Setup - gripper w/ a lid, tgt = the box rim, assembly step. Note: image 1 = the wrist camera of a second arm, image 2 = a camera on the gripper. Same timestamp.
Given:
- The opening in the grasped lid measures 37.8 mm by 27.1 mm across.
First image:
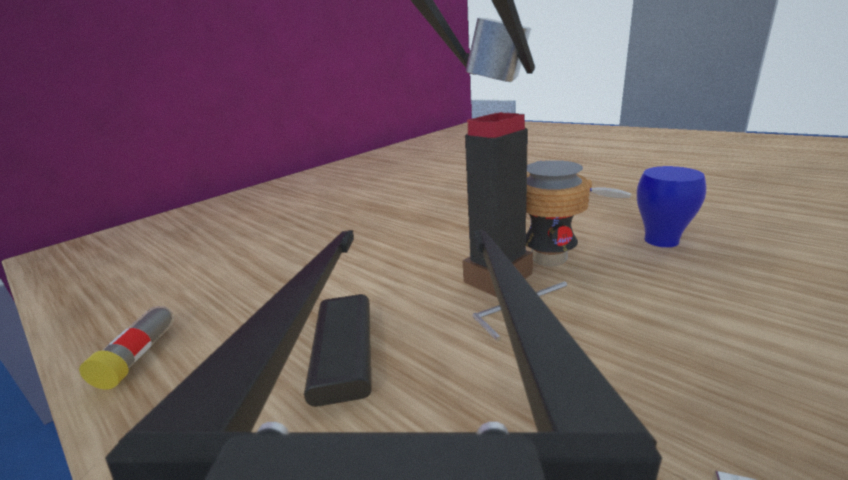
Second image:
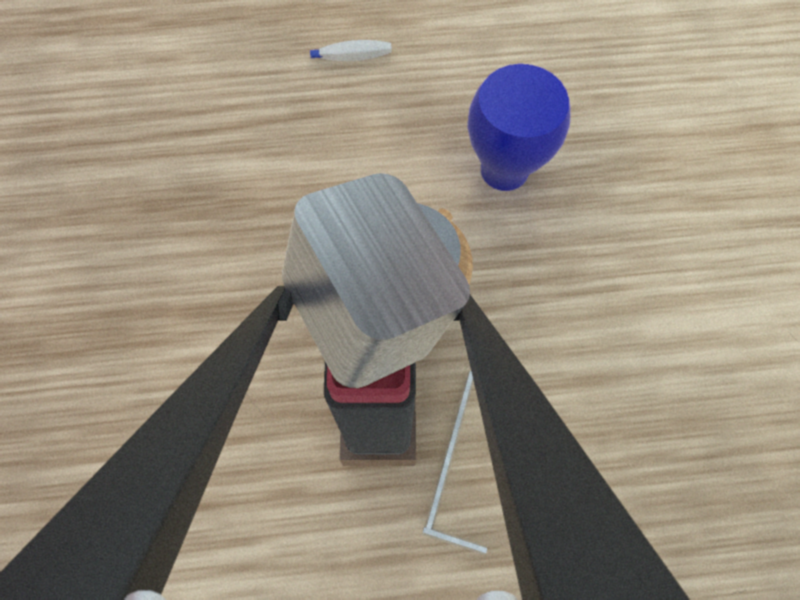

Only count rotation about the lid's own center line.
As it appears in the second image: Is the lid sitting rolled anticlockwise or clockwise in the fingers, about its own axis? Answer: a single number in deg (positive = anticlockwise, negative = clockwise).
31
